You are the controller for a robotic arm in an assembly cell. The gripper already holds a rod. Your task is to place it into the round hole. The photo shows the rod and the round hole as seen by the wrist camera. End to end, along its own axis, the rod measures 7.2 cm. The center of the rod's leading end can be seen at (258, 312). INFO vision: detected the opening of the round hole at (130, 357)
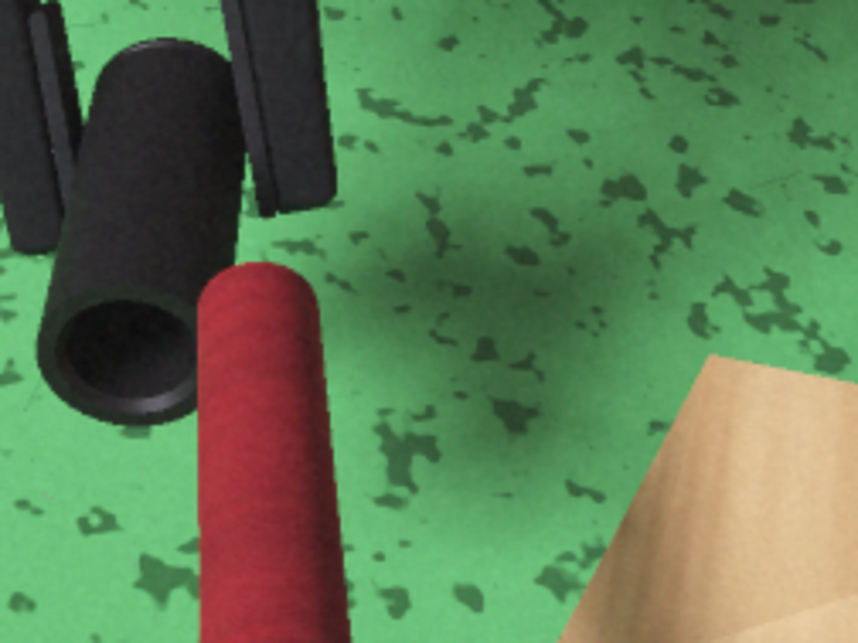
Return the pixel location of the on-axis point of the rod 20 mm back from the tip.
(267, 484)
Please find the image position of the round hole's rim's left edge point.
(64, 349)
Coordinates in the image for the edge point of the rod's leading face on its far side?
(251, 361)
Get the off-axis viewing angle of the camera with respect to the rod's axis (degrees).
36.7°
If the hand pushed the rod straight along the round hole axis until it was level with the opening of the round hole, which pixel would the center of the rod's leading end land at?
(264, 242)
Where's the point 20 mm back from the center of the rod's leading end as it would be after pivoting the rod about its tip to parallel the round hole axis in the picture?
(241, 503)
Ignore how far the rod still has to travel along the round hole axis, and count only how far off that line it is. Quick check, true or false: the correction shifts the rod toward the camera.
False
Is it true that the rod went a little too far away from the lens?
No
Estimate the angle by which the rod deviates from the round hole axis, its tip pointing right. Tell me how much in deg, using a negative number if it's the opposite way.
-4.7
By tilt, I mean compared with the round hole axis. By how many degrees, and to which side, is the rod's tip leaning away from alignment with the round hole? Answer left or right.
4.7 degrees, left
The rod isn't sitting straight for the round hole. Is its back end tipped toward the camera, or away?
Toward
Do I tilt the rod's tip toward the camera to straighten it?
Yes.
